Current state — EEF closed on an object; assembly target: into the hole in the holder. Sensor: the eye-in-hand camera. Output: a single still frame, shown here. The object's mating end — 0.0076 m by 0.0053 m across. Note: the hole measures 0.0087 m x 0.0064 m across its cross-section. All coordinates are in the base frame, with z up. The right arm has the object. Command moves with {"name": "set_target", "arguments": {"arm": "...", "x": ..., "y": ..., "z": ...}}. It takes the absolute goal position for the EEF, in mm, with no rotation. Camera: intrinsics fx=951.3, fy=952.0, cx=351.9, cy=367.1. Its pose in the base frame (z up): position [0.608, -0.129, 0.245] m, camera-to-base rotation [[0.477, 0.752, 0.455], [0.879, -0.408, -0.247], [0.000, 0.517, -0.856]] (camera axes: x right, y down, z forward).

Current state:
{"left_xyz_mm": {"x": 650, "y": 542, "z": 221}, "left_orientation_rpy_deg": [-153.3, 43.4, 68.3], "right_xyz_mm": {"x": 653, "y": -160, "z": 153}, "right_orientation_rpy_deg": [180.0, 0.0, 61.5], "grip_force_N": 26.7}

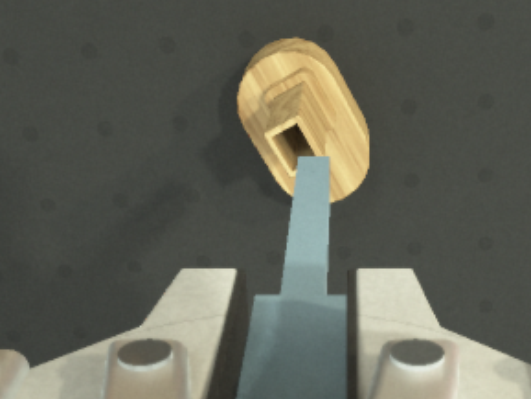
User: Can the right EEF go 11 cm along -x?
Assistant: {"name": "set_target", "arguments": {"arm": "right", "x": 543, "y": -160, "z": 153}}
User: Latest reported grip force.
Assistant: 26.7 N
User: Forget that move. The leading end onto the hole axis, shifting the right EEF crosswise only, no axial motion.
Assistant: {"name": "set_target", "arguments": {"arm": "right", "x": 657, "y": -169, "z": 153}}
